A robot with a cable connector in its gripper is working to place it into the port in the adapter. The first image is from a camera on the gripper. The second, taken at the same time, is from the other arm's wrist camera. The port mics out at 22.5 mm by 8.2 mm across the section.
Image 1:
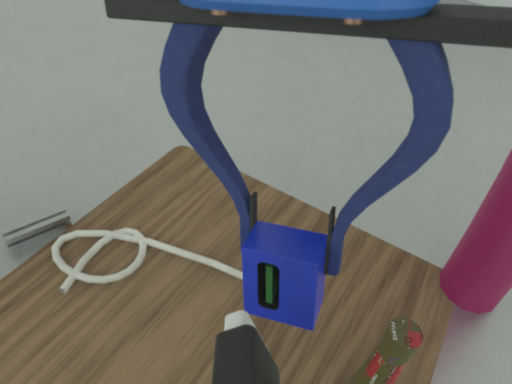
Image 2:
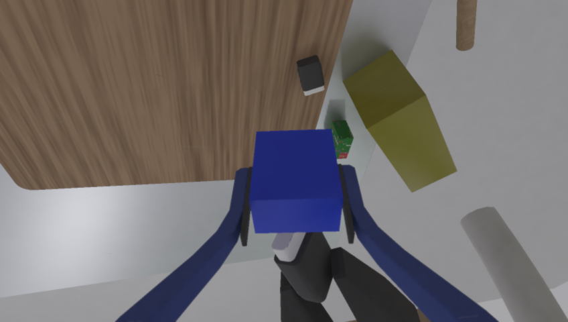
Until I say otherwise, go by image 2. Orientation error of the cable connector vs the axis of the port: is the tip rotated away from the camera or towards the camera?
away
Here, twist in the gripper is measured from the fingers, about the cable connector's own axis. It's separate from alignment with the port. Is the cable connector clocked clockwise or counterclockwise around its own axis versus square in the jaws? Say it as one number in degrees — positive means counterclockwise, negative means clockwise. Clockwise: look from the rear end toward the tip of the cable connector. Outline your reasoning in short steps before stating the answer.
Across its tip, its midline runs from [277, 249] to [297, 206]
Square in the fingers, that would run from [287, 248] to [288, 207]
So it's rolled about 23° counterclockwise
=> 23
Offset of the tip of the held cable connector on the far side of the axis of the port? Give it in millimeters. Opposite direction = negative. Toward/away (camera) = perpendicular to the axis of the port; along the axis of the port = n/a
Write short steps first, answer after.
Image 2: tip at [288, 227], port at [285, 196]
Image 1: tip at [247, 336], port at [268, 286]
Let g be the gap along the axis, d the offset away from image 2's camera, and s the offset to the right in image 2
s ≈ 0.2 mm
In image 2 it looks 12.4 mm out along the axis: 0.65 g - 0.76 d = 12.4
In image 1 it looks 17.0 mm out along the axis: 0.74 g + 0.65 d - 0.17 s = 17.0
Solving: g = 21.3 mm, d = 1.9 mm
=> 1.9
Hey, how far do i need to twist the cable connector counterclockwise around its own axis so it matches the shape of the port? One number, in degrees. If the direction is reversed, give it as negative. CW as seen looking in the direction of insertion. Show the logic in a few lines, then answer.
Across its tip, its midline runs from [277, 249] to [297, 206]
Matched to the port, that would run from [287, 248] to [288, 207]
So it's rolled about 23° counterclockwise
=> -23
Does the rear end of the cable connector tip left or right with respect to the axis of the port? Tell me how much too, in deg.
right, 20 degrees
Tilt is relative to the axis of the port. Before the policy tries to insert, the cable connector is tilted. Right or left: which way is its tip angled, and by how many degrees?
Left, 20 degrees
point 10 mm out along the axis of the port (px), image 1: [259, 306]
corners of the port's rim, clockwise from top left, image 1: [257, 260], [279, 265], [278, 311], [257, 306]
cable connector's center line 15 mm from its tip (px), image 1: [247, 373]
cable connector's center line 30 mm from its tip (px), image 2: [313, 269]
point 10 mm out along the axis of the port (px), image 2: [286, 213]
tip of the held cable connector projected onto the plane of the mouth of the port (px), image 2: [285, 192]
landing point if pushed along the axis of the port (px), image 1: [268, 290]
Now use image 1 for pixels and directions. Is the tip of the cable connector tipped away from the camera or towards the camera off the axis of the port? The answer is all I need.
away
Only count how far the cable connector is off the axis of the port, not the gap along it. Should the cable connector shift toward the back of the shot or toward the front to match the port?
Toward the front
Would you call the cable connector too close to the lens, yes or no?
No
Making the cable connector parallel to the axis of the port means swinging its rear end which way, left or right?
left
